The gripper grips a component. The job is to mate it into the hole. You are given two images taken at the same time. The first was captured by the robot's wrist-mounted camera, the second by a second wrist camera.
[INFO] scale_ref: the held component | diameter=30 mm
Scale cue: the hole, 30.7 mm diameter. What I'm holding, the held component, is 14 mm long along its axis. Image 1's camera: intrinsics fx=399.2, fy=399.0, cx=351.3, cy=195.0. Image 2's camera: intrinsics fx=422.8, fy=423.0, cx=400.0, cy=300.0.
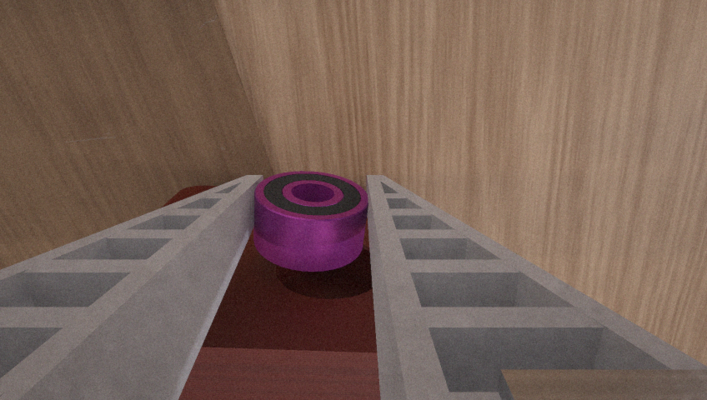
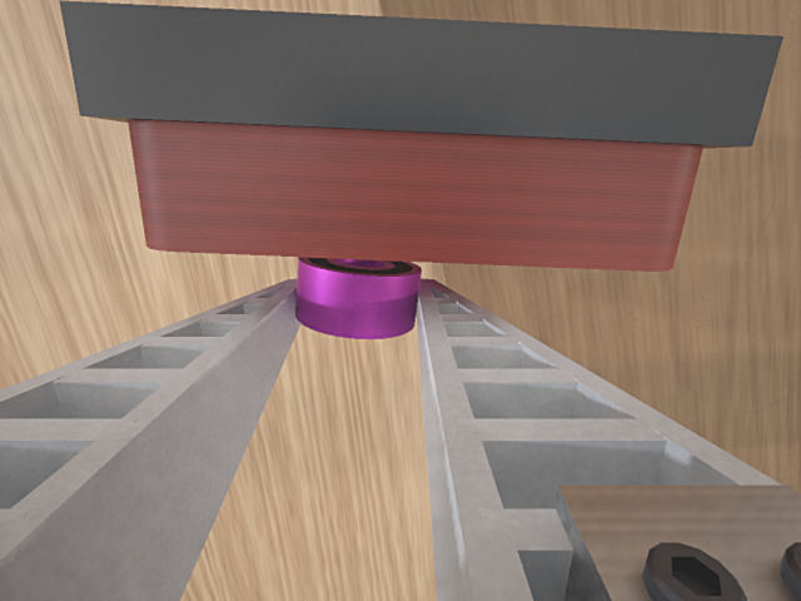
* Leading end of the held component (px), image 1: (309, 239)
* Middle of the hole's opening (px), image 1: (330, 264)
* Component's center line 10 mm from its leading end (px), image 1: (311, 207)
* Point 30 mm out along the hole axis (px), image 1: (332, 164)
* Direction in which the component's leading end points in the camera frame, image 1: [-0.11, 0.90, 0.42]
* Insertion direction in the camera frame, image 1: [-0.04, 0.93, 0.37]
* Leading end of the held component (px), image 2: (361, 262)
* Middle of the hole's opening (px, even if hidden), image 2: (337, 226)
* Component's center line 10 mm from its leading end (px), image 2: (357, 301)
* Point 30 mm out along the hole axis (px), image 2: (337, 342)
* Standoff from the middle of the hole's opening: 8 mm
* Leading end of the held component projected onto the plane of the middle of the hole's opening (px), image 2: (361, 228)
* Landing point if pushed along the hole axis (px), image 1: (309, 264)
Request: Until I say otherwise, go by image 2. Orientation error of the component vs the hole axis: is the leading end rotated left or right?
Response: Right
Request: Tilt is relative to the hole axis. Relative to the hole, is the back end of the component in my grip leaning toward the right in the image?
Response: No
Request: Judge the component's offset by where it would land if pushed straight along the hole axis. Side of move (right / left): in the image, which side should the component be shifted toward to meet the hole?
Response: Left
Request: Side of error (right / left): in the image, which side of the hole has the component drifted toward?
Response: Right
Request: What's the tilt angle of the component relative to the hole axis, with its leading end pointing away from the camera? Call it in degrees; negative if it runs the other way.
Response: 3
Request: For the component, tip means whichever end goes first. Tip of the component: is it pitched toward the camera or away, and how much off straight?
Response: Away, 3°
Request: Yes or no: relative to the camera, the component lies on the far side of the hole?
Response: No
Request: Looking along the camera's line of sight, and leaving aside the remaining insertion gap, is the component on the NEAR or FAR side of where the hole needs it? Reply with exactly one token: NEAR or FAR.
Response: NEAR
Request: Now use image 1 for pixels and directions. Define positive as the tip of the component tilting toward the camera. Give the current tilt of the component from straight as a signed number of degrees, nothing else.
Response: -3
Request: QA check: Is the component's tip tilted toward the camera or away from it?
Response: The tip is tilted 3° away from the camera.
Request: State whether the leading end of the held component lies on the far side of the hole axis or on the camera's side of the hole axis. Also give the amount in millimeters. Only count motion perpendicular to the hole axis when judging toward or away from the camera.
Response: 0 mm
